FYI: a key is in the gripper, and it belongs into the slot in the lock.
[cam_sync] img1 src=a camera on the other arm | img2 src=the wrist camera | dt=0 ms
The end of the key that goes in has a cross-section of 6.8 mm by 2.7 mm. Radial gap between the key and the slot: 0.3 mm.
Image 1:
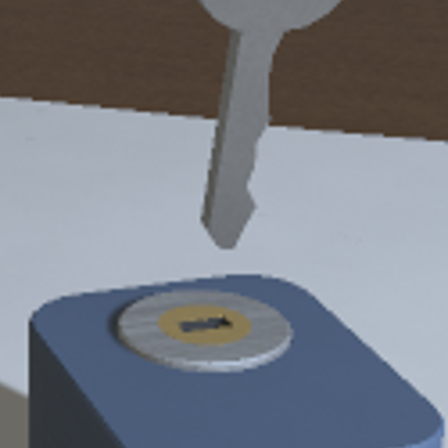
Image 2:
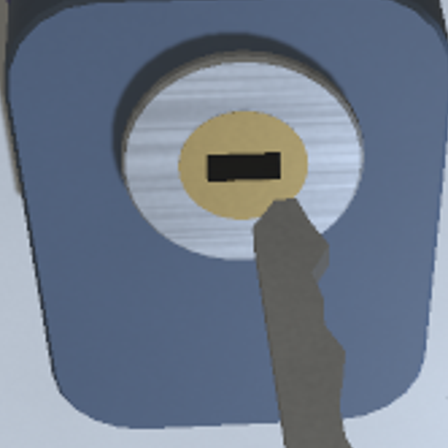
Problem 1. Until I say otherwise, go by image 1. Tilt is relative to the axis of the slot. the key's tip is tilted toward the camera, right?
no
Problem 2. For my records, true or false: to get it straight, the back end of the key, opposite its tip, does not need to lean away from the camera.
False
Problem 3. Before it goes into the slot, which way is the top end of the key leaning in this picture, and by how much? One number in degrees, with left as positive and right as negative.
-6°
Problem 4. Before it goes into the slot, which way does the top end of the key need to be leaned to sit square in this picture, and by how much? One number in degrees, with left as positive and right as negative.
6°
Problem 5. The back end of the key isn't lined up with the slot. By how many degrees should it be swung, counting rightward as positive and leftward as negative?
-6°
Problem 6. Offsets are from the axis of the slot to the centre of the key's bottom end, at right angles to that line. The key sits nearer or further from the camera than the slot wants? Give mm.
Further, 3.9 mm.
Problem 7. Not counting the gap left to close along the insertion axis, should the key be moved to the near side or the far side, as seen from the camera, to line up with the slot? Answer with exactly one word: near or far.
near
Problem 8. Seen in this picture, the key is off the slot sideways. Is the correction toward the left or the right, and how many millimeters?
Toward the left, 2.0 mm
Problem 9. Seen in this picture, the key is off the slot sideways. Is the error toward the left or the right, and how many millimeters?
Toward the right, 2.0 mm
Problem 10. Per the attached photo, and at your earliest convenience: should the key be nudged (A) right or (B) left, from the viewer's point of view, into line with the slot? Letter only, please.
B
